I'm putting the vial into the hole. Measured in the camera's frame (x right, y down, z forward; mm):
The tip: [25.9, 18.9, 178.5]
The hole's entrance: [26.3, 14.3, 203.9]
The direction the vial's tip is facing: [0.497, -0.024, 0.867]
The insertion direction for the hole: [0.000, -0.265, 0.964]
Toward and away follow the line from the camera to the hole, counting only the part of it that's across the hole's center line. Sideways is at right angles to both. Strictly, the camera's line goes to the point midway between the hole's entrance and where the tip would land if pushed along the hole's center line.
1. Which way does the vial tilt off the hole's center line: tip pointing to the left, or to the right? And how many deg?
22.8 deg right

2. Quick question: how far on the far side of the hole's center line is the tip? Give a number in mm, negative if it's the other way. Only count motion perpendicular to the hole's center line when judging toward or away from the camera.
-2.3

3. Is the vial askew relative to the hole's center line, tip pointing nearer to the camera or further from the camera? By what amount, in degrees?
23.9 deg further
